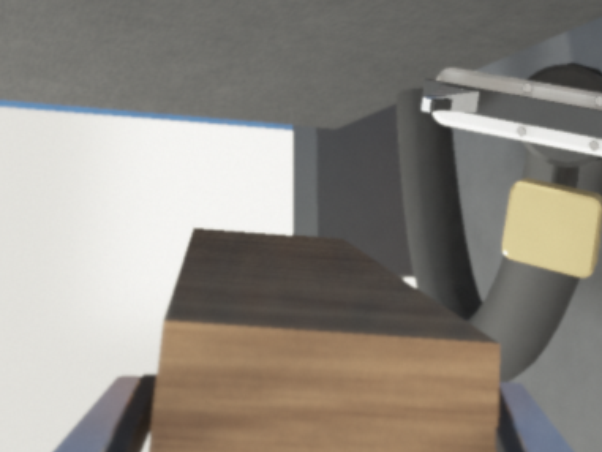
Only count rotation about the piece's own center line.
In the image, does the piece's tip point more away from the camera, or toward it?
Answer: Away
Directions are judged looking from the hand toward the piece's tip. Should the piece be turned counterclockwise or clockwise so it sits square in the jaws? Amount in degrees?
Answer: Counterclockwise, 4°
